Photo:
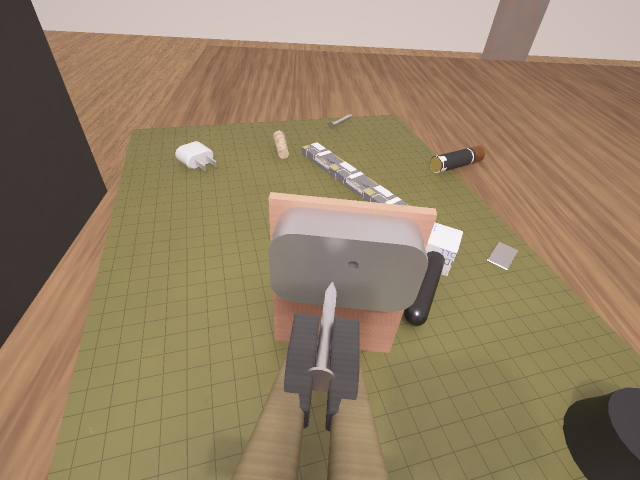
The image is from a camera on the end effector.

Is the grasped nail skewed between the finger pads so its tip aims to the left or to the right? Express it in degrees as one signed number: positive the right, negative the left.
2

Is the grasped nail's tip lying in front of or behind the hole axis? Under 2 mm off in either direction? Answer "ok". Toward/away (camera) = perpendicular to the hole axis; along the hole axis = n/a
ok

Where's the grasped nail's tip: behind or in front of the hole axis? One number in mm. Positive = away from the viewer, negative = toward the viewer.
1.3

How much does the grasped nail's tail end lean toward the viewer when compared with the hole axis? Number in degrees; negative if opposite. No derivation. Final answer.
12

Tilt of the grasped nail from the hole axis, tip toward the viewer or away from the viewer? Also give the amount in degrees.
Away, 12°

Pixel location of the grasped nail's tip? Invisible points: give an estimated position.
(332, 282)

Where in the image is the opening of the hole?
(352, 265)

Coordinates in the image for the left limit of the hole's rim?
(346, 265)

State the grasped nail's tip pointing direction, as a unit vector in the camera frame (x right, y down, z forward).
[0.11, -0.49, 0.86]

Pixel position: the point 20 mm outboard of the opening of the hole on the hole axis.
(351, 303)

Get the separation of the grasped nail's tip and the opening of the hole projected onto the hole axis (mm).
9.1 mm

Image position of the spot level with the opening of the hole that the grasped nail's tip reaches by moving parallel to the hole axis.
(333, 266)

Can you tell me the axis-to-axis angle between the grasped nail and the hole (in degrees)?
12°
